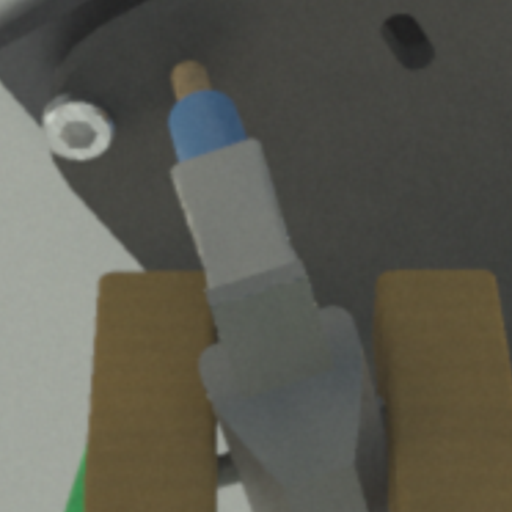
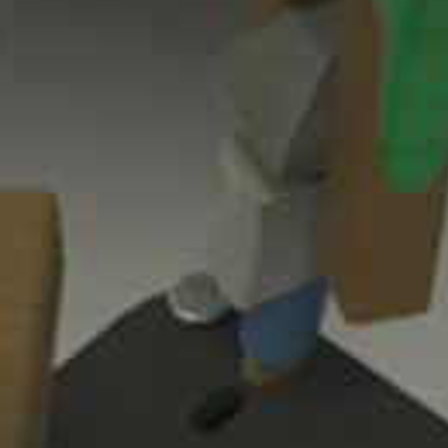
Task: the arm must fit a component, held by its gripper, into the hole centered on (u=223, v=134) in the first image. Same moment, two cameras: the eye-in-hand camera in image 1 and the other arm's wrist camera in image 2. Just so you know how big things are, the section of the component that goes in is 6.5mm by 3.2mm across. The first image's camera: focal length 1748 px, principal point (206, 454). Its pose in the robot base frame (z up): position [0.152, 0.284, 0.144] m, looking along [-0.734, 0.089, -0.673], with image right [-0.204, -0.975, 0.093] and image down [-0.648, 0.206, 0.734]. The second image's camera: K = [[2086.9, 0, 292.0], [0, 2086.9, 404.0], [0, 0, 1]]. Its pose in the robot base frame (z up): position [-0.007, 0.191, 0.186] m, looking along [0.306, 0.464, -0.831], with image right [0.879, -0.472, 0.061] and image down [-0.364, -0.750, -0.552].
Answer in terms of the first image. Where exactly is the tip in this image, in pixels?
(193, 89)

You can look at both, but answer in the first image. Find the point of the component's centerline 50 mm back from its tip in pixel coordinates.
(317, 473)

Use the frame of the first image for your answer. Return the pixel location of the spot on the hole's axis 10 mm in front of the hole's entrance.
(226, 206)

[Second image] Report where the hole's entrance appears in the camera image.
(218, 409)

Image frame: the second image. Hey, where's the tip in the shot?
(271, 366)

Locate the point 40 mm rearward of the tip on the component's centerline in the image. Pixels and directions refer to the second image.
(330, 128)

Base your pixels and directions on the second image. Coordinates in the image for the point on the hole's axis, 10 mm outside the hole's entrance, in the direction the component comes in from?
(215, 347)

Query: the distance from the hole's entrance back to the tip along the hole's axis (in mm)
1.3 mm

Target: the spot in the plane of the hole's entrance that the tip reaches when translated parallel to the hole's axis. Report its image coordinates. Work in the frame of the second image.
(271, 374)

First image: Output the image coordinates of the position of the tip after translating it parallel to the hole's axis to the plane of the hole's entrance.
(193, 80)

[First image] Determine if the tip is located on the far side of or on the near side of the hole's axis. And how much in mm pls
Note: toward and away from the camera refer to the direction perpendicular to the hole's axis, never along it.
near side, 6.4 mm

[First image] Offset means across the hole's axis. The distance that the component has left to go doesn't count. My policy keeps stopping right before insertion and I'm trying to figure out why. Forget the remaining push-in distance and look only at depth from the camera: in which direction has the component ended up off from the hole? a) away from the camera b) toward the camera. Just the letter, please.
b

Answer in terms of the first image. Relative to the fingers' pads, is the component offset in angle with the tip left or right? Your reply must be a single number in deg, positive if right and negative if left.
-11

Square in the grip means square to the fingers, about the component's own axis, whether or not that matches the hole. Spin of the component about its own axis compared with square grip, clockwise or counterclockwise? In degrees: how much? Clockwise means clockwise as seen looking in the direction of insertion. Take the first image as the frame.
counterclockwise, 15°

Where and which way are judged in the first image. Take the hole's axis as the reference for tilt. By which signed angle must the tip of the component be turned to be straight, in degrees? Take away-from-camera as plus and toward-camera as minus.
-5°

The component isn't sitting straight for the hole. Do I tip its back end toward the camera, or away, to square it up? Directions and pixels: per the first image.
Away

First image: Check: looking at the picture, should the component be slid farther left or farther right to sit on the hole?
Farther right

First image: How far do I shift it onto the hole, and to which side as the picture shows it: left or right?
2.6 mm to the right

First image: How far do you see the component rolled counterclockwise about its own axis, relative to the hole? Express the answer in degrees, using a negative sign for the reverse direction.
-17

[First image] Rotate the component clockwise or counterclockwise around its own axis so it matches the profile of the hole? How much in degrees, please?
counterclockwise, 17°

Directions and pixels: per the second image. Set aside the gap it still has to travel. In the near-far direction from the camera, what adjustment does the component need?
Move it nearer the camera.
